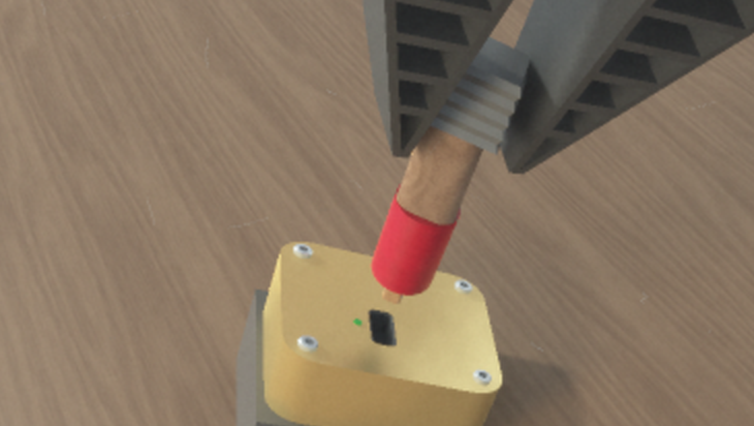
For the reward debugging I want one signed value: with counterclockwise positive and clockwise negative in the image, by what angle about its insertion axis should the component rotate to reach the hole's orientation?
17°

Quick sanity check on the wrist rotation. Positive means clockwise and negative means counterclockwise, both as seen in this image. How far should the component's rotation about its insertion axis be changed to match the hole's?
-17°

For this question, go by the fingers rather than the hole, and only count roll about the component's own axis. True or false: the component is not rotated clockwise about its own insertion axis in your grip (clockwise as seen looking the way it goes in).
False

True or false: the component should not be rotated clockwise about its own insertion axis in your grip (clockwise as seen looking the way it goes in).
True
